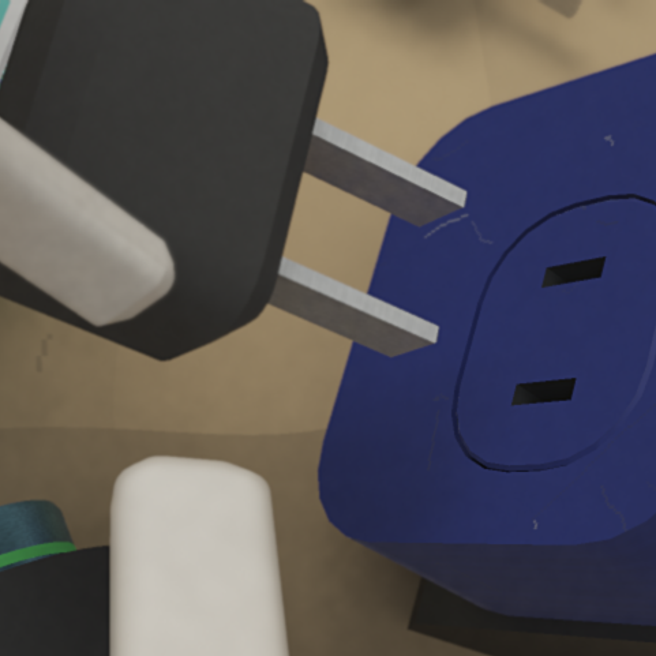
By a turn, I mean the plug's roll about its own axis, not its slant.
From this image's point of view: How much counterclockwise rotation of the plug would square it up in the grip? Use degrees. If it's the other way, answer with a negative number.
28

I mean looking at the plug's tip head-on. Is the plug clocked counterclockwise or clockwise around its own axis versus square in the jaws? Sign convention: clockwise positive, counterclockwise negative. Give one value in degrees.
-28

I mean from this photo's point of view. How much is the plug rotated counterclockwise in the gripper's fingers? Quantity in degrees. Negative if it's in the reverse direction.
-28

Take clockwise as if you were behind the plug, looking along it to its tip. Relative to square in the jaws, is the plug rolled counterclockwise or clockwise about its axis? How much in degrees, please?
clockwise, 28°
